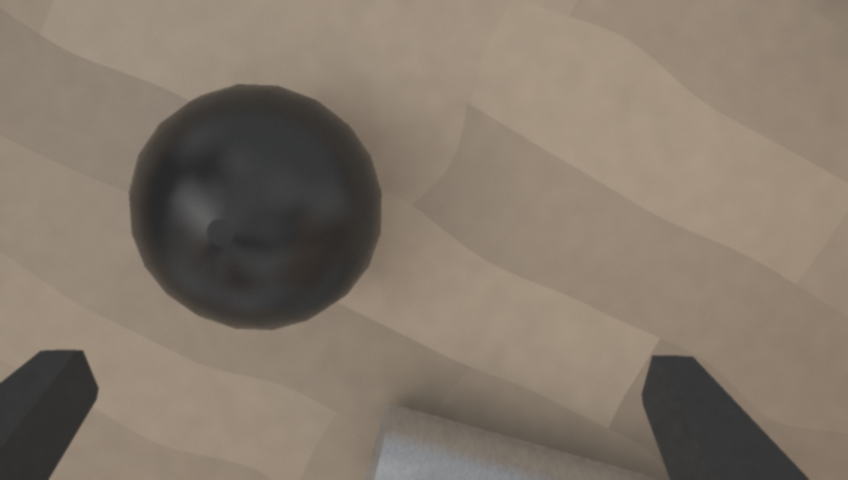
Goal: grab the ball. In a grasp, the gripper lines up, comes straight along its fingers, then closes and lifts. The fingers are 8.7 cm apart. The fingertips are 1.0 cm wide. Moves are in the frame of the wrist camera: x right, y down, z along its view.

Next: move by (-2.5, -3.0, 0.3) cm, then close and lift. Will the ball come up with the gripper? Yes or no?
No
